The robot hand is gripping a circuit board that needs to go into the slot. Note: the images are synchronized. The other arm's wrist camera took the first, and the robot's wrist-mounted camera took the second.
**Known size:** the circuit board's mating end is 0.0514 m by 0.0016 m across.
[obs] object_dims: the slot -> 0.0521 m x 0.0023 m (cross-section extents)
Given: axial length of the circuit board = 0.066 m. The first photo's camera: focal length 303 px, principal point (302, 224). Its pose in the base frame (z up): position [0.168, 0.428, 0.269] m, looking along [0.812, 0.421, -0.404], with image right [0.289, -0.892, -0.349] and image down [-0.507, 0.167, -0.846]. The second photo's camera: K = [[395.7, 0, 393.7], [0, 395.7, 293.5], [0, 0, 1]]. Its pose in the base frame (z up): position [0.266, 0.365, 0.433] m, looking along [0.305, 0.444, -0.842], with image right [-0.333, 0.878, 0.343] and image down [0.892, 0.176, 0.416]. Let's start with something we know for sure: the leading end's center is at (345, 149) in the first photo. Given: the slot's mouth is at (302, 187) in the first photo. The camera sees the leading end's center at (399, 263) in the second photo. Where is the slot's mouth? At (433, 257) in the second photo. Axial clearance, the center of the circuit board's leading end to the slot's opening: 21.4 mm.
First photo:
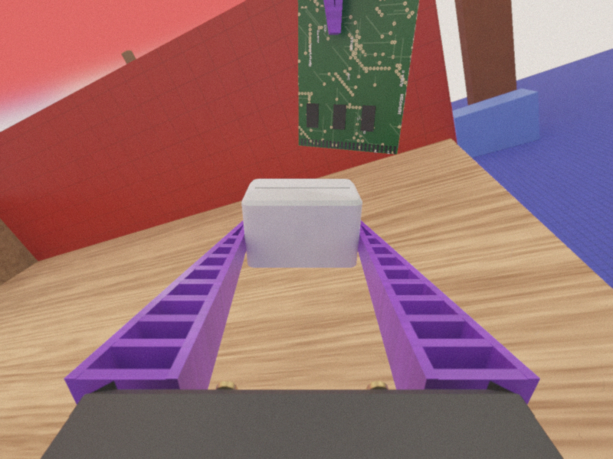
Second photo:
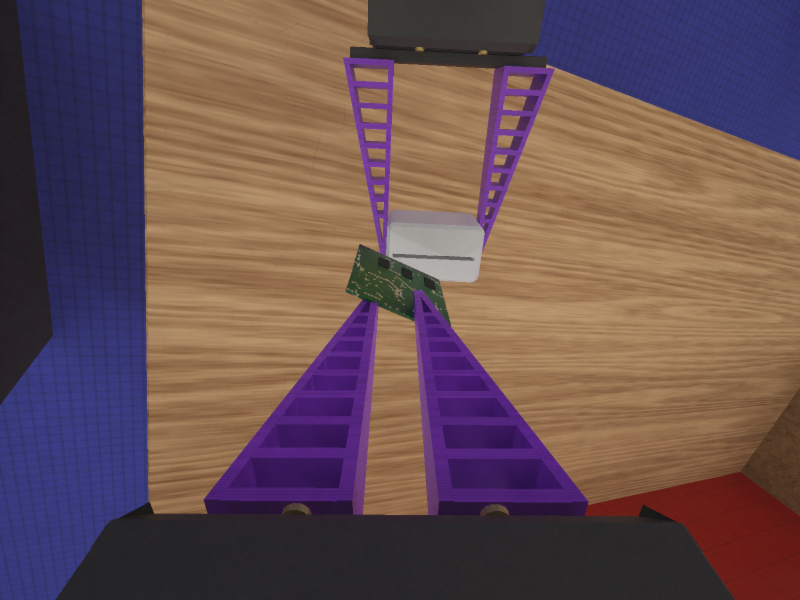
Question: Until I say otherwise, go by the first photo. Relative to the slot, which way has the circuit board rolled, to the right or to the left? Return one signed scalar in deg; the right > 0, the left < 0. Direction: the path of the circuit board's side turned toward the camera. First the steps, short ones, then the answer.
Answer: Across its leading end, its midline runs from (300, 145) to (395, 154)
Matched to the slot, that would run from (296, 149) to (394, 149)
So it's rolled about 23° to the left
So: -23

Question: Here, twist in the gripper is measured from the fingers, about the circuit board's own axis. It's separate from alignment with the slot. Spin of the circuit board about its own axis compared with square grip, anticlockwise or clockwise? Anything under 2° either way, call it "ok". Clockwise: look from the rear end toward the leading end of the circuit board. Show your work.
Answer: Across its leading end, its midline runs from (300, 145) to (395, 154)
Square in the fingers, that would run from (296, 150) to (393, 149)
So it's rolled about 25° clockwise
So: Clockwise

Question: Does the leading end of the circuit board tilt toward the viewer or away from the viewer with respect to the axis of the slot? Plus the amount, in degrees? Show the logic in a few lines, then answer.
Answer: If it were straight, the circuit board would be seen about 78° from end-on
It's seen about 77° from end-on
Its rear end leans 78 - 77 = 1° toward the viewer, so its leading end points away from the viewer
So: 1° away

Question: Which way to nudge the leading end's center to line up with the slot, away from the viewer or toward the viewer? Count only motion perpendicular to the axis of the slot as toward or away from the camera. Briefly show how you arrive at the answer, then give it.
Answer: The first photo: leading end at (345, 149), slot at (302, 187)
The second photo: leading end at (399, 263), slot at (433, 257)
Let g be the gap along the axis, d the offset away from the first photo's camera, and s the offset to the right in the first photo
s ≈ 21.9 mm
In the first photo it looks 19.3 mm out along the axis: 0.94 g + 0.33 d - 0.02 s = 19.3
In the second photo it looks -1.9 mm out along the axis: 0.34 g + 0.87 d - 0.36 s = -1.9
Solving: g = 21.5 mm, d = -1.5 mm
So: Away

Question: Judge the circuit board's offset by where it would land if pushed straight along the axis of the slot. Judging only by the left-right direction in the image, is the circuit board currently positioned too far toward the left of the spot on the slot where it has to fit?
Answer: No

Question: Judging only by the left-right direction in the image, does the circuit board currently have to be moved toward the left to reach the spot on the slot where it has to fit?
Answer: Yes
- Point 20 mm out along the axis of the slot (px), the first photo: (302, 151)
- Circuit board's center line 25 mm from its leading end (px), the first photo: (348, 96)
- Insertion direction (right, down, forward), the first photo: [0.00, 0.89, 0.45]
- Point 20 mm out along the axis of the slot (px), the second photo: (436, 268)
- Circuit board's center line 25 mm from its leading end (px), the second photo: (400, 279)
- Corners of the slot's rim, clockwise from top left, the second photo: (392, 253), (474, 257), (473, 261), (392, 257)
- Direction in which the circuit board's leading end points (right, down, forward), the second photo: [0.01, -0.41, 0.91]
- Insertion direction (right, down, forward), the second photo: [0.01, -0.41, 0.91]
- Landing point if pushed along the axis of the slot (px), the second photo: (399, 251)
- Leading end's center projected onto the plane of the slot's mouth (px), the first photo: (342, 189)
